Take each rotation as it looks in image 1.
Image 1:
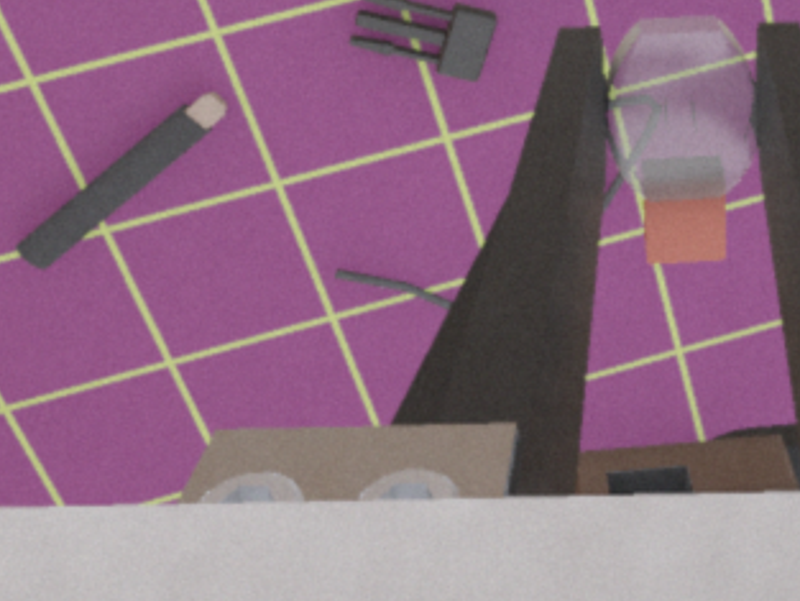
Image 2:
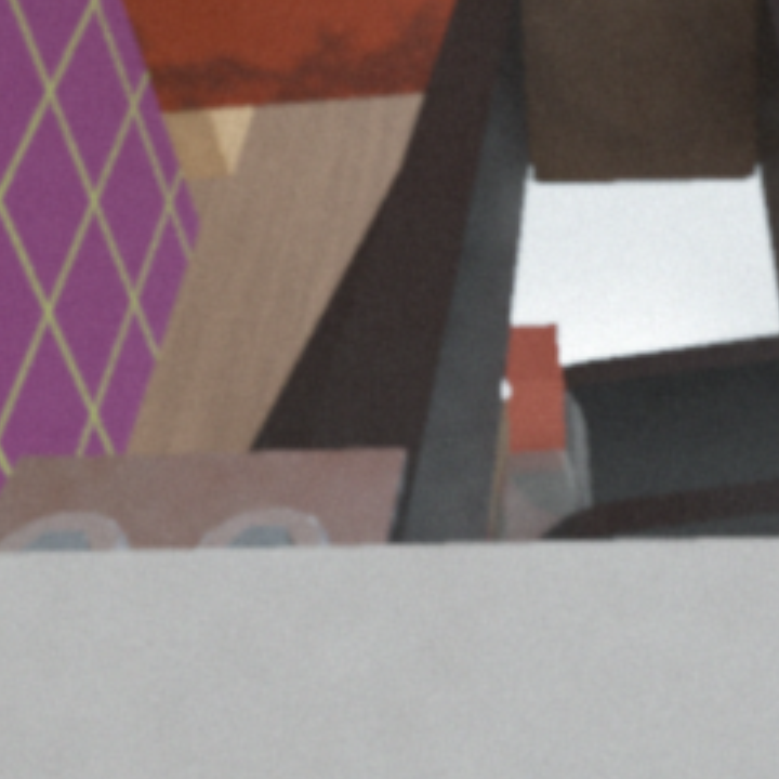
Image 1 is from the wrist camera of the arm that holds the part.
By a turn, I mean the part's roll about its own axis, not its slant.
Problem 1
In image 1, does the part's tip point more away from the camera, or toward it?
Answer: Away
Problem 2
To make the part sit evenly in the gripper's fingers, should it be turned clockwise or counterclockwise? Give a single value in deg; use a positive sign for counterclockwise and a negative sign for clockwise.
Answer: -4
